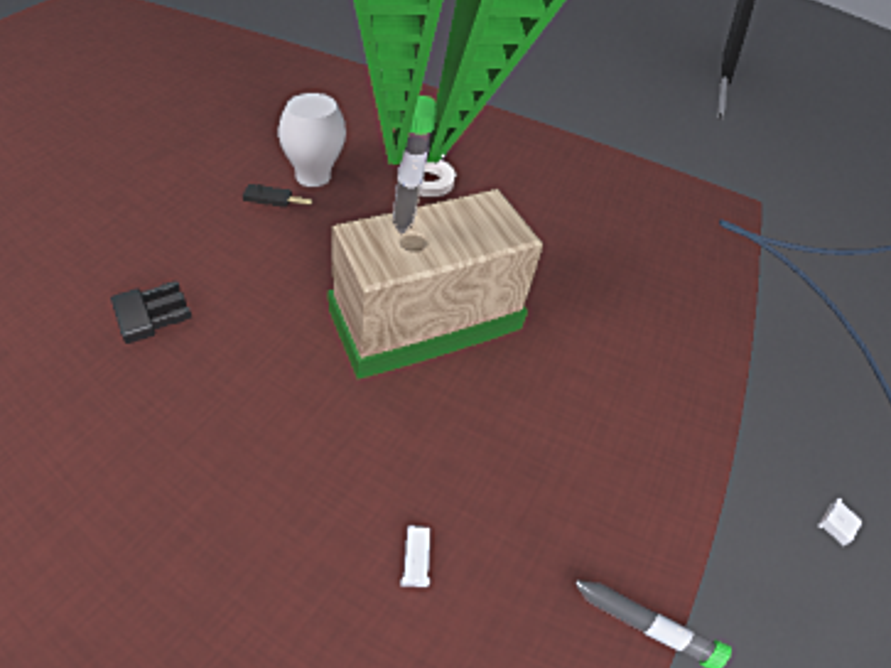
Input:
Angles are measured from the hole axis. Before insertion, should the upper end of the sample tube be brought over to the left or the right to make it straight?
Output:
left

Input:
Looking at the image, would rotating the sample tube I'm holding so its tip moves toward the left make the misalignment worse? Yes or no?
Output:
Yes

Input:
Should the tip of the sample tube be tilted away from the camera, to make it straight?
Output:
No

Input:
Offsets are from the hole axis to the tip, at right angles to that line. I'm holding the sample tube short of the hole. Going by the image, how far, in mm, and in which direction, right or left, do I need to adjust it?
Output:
5.4 mm, right

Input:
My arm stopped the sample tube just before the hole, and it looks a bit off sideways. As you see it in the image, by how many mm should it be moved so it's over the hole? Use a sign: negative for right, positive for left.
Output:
-5.4 mm
